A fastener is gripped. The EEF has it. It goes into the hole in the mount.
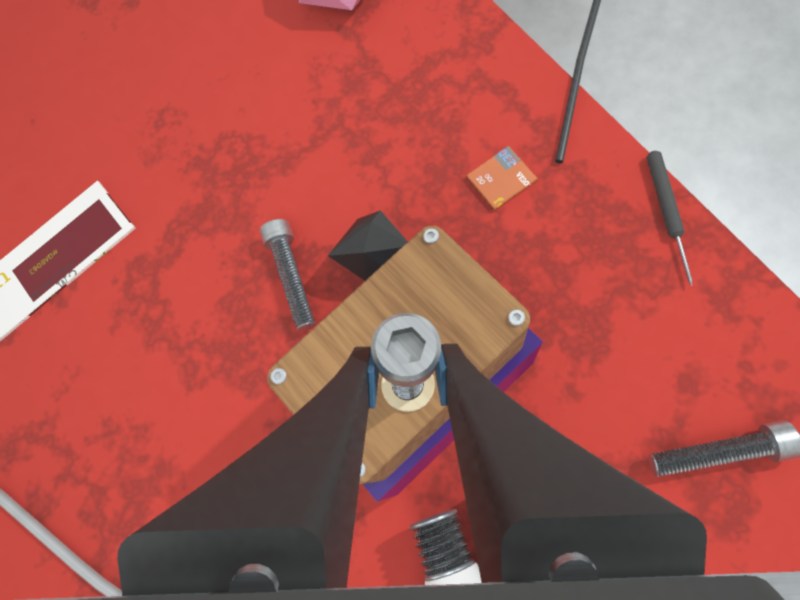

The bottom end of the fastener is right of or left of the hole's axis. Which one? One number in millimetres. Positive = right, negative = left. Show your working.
Leading end at (407, 383), hole at (407, 384)
Gap along the axis ≈ 2.1 mm
Pushed straight in, it lands at (408, 384)
Its miss has a component of 0.4 px right
Scale that way ≈ 2.6 px/mm
Offset = 0.4 / 2.6 = 0.2 mm
So: 0.2
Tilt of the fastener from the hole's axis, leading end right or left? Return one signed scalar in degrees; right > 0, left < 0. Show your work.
Leading end at (407, 383)
50 mm back along its center line: (406, 359)
If it were straight, that would be at (384, 361)
The difference has a component of 21.3 px right
At about 3.35 px/mm, that's 21.3 / 3.35 = 6.4 mm
Its tail end leans asin(6.4 / 50) = 7° that way, so its leading end points left
So: -7
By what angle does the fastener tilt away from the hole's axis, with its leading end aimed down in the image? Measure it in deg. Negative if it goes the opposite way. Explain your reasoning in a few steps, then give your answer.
Leading end at (407, 383)
50 mm back along its center line: (406, 359)
If it were straight, that would be at (384, 361)
The difference has a component of 1.9 px up in the image
At about 3.36 px/mm, that's 1.9 / 3.36 = 0.6 mm
Its tail end leans asin(0.6 / 50) = 1° that way, so its leading end points down in the image
So: 1
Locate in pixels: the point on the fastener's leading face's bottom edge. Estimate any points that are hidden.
(407, 399)
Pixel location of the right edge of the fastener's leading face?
(422, 383)
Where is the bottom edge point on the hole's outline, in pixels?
(407, 400)
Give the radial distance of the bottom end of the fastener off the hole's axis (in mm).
0.2
